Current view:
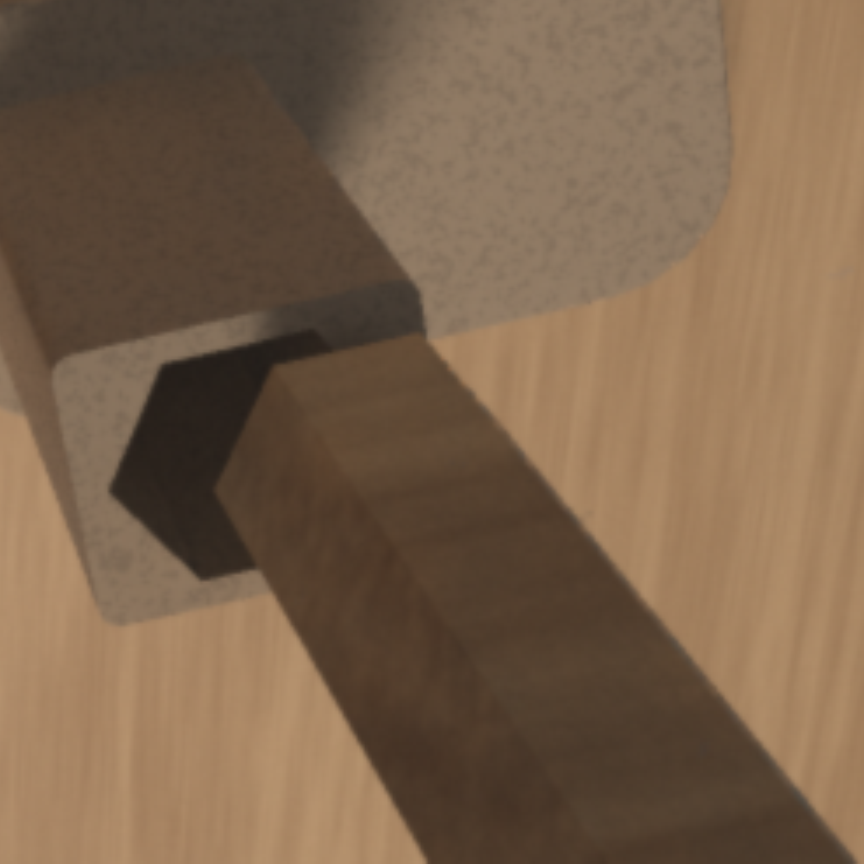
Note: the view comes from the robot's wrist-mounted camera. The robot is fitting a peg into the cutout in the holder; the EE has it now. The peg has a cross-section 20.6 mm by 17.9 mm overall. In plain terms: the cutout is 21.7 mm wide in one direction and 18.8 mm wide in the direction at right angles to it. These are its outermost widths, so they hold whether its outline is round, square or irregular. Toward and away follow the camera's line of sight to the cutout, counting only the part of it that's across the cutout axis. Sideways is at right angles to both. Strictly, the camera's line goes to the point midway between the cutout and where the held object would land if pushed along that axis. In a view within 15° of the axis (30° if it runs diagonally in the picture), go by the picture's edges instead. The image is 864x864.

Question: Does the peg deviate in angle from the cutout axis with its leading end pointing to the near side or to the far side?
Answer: Near side
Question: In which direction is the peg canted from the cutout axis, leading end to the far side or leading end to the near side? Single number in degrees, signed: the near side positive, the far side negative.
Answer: 2
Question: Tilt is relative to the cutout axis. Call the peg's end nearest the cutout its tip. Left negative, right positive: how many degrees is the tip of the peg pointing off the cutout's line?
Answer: -2°
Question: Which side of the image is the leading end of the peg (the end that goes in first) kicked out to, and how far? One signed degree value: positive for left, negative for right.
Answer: 2°
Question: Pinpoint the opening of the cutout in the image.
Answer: (256,457)
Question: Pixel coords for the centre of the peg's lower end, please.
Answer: (351,448)
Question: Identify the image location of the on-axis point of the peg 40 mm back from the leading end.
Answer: (623,842)
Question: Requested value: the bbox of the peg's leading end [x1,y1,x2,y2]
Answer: [234, 344, 469, 549]
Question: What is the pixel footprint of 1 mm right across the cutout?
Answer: 14.1
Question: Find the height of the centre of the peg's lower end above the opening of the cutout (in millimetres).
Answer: 2.6 mm
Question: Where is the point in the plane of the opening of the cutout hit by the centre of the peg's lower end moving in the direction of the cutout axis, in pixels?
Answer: (340,429)
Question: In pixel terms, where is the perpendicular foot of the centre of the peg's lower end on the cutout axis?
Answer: (266,477)
